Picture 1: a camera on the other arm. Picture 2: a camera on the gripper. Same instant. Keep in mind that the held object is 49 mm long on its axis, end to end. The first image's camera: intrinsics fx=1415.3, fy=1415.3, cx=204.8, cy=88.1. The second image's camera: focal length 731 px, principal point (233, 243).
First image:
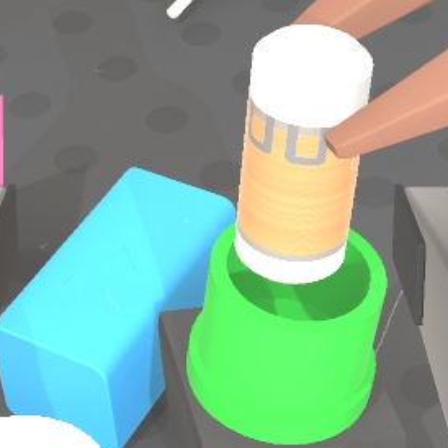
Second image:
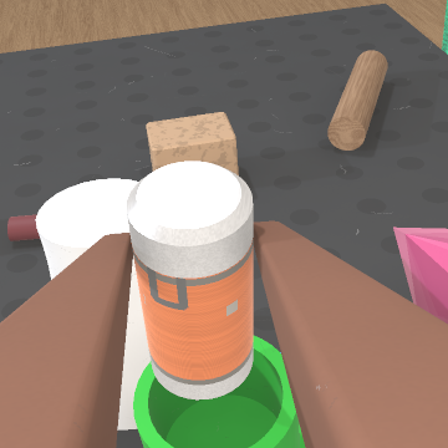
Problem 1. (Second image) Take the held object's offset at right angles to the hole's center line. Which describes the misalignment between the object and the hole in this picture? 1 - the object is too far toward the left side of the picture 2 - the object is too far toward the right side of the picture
1

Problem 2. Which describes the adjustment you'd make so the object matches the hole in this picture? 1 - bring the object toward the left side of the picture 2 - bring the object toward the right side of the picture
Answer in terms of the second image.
2

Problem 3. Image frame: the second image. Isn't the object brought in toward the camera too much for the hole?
No

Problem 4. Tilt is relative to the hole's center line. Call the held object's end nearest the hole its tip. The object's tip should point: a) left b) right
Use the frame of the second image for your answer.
b
